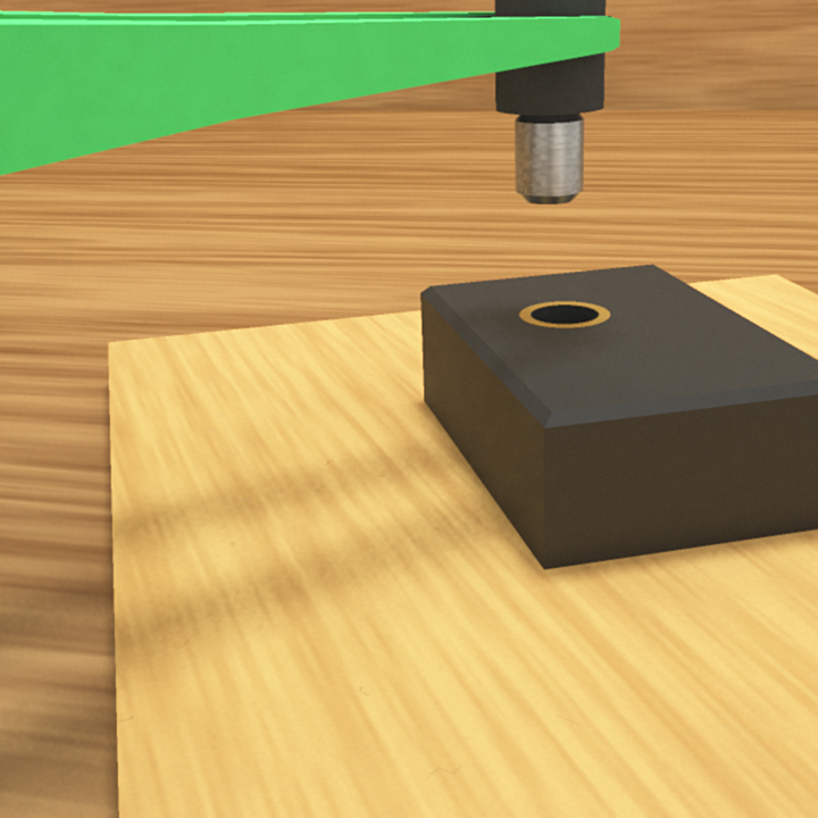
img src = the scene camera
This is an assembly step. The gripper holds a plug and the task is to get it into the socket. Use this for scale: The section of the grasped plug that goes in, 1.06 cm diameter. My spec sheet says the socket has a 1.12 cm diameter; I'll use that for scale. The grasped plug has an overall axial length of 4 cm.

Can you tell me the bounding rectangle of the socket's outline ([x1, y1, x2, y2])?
[530, 304, 599, 324]
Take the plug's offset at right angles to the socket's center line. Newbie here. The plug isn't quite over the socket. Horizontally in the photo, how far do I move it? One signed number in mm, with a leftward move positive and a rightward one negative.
-3 mm
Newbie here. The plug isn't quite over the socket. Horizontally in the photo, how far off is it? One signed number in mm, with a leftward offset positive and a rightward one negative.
+3 mm
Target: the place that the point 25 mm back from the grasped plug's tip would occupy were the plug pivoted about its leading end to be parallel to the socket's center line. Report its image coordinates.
(550, 33)
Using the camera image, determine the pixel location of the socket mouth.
(564, 314)
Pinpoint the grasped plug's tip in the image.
(549, 200)
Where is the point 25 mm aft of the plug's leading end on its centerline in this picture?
(549, 33)
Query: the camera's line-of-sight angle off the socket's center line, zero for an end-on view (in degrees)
73.1°
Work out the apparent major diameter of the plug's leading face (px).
48 px
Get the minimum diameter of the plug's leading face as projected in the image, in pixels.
9 px
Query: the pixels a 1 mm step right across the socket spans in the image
6.2
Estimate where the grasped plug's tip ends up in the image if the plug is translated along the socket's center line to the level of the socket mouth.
(548, 318)
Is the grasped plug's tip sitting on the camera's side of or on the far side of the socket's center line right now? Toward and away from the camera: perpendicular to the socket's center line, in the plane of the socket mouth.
Camera's side
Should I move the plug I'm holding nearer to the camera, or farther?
I should move it farther.
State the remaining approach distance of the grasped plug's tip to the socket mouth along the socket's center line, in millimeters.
19 mm
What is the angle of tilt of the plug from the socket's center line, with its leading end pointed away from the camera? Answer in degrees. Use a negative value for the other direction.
-1.1
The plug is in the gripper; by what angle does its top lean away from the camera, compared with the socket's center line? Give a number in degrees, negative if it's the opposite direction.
1.1
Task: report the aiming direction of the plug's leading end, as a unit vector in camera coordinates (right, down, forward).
[0.04, 0.94, 0.34]
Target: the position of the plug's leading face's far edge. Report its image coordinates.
(549, 195)
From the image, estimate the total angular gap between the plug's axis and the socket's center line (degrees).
1.1°
